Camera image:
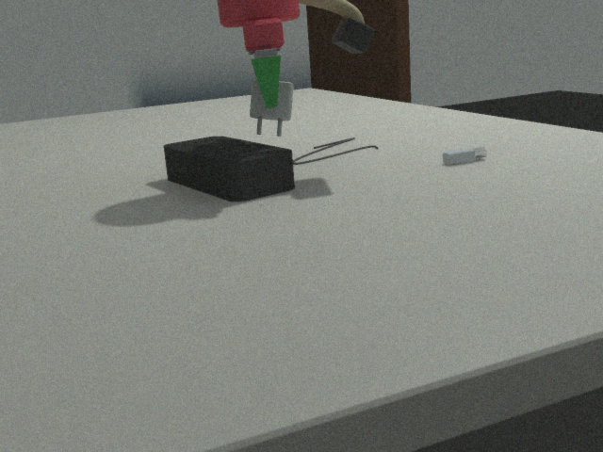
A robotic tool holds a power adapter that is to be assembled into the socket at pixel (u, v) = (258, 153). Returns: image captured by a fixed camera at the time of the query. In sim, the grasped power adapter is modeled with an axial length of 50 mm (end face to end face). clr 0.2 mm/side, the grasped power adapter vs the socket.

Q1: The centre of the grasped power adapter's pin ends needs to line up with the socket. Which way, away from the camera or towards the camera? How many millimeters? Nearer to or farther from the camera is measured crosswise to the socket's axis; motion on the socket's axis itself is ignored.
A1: Can't tell exactly from this view: probably between 47 mm towards and 27 mm towards. A closer look or another angle would help.

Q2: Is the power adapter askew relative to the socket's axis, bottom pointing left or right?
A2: Left

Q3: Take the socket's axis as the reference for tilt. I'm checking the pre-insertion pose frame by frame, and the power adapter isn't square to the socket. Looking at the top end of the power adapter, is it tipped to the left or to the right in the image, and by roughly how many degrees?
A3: To the right, about 9.1°

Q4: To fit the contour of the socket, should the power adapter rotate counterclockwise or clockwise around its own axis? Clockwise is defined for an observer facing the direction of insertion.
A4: Counterclockwise

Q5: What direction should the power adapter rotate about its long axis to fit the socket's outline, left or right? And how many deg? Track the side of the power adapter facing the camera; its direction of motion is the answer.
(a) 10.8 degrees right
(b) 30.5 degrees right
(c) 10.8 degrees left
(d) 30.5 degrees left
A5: b

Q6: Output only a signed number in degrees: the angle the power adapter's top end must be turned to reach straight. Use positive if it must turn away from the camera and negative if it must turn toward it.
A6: -20.1

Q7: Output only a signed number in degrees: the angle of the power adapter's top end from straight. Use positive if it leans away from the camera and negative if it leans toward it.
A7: 20.1

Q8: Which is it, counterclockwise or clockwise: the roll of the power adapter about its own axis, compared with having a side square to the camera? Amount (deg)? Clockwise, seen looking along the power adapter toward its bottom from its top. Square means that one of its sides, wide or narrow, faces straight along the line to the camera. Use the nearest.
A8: Counterclockwise, 1.1 degrees

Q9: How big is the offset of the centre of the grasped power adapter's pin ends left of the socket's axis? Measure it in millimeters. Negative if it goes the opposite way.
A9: -11

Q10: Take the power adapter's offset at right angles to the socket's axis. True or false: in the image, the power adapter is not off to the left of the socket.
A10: True

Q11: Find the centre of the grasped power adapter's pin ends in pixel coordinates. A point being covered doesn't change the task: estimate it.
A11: [268, 135]

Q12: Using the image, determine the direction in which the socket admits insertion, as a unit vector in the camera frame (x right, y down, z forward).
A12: [0.07, 0.96, 0.28]

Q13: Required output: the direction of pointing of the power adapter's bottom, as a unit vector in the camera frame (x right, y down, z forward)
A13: [-0.07, 1.00, -0.07]

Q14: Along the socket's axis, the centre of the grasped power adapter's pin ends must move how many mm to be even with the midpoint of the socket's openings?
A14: 9 mm

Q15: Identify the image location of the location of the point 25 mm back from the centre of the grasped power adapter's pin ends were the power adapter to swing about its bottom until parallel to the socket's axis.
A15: [266, 108]

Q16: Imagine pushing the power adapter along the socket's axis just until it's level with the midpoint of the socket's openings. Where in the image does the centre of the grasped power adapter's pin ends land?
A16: [269, 144]

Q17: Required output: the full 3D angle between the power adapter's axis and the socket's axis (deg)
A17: 22.0 degrees
